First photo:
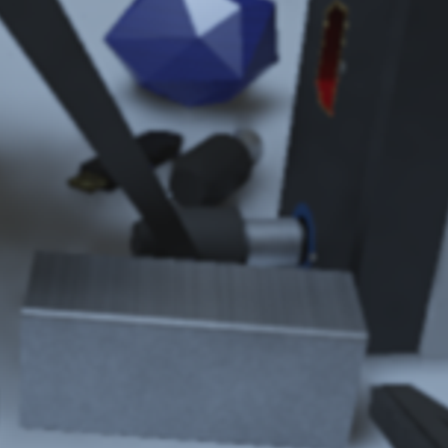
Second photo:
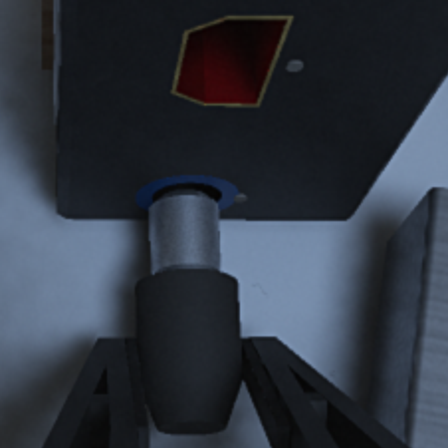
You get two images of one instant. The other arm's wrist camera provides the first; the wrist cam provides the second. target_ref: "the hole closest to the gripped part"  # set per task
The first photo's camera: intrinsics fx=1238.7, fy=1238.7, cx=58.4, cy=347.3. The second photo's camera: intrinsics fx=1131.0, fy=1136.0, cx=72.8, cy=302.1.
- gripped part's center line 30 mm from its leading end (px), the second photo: (190, 389)
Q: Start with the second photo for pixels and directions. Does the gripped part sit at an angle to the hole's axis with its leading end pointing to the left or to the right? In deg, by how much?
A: 0°
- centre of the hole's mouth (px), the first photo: (301, 240)
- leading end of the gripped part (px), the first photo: (299, 242)
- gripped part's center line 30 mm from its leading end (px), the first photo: (161, 245)
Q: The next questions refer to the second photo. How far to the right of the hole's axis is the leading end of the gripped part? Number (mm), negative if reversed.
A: -1
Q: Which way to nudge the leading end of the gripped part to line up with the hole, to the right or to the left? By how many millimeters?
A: right, 1 mm
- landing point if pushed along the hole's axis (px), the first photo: (300, 242)
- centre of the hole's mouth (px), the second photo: (186, 196)
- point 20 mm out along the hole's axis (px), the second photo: (191, 321)
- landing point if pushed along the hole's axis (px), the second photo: (183, 198)
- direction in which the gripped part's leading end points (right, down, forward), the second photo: [0.00, -0.95, 0.31]
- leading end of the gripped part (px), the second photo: (183, 199)
